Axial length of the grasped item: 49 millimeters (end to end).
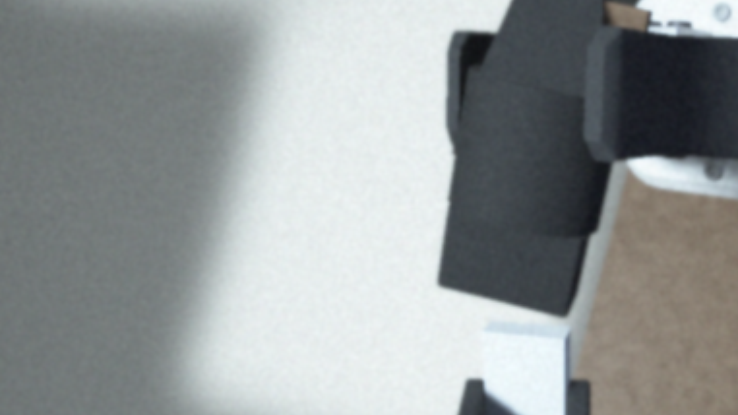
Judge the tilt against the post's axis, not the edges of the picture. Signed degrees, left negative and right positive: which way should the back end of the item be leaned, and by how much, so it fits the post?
-11°

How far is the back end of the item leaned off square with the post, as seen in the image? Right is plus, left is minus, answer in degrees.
11°

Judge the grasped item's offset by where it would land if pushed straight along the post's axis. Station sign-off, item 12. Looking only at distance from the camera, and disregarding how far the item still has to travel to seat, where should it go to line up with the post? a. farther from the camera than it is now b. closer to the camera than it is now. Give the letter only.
a

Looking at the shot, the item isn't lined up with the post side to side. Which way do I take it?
Right

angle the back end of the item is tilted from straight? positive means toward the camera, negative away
+2°

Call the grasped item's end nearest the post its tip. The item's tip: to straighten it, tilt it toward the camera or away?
Toward, by 2°.

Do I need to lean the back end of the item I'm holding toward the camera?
No.

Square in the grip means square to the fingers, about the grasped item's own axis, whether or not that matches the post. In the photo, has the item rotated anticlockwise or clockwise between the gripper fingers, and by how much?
It has rotated 28° anticlockwise between the fingers.

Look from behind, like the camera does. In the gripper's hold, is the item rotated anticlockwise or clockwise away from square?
It's rotated anticlockwise by 28 degrees.
